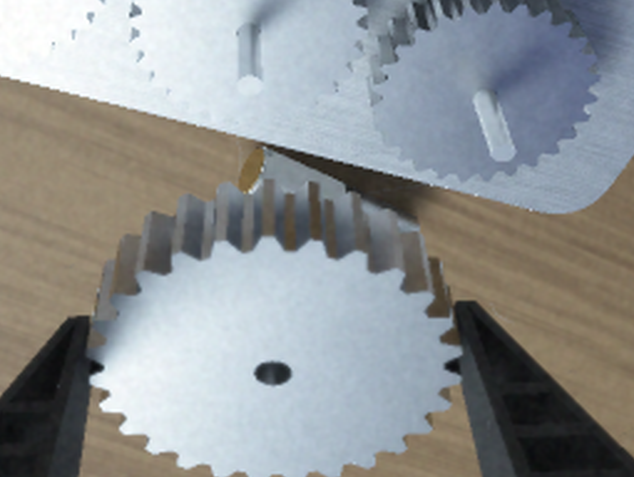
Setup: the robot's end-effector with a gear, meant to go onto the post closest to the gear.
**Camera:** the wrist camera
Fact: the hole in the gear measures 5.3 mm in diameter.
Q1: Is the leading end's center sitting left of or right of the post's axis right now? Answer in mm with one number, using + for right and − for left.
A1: +3

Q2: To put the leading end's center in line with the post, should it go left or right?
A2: Left

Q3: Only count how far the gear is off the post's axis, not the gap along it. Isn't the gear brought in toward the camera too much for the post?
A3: Yes

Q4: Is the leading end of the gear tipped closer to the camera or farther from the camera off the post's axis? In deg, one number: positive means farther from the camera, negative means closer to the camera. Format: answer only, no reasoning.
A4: +1.9

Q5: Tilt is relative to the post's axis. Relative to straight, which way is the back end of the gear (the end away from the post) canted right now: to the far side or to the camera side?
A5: Camera side
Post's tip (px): (249, 85)
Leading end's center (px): (273, 311)
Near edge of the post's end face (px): (249, 75)
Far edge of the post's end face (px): (250, 95)
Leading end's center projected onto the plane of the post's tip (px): (263, 73)
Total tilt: 2.9 degrees
